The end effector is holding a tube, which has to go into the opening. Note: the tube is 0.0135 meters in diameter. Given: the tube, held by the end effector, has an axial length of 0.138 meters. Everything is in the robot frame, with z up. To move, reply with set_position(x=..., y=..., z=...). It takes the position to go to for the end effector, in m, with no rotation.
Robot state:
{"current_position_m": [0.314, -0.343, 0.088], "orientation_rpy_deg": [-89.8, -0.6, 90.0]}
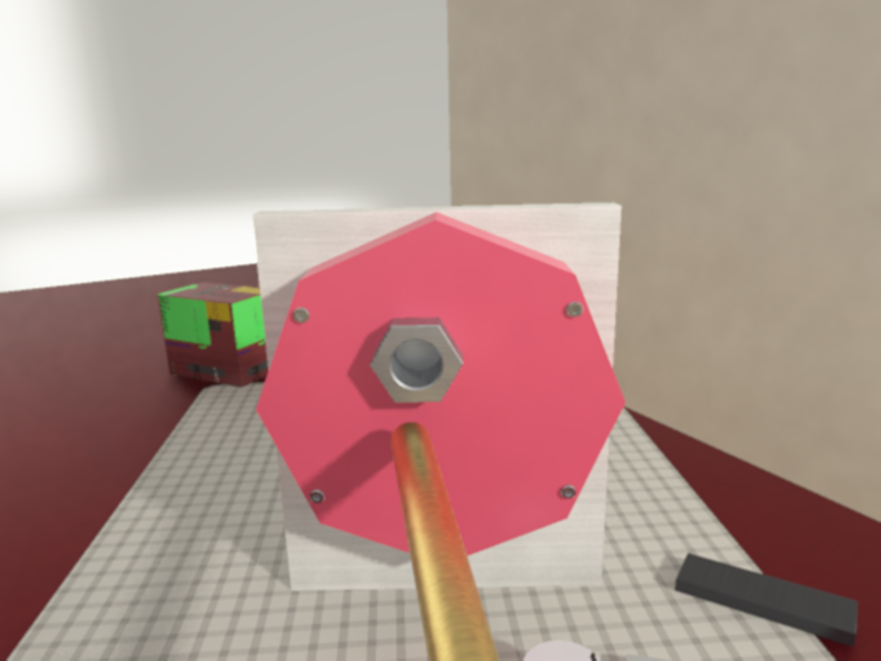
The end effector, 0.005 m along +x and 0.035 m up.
set_position(x=0.319, y=-0.343, z=0.123)
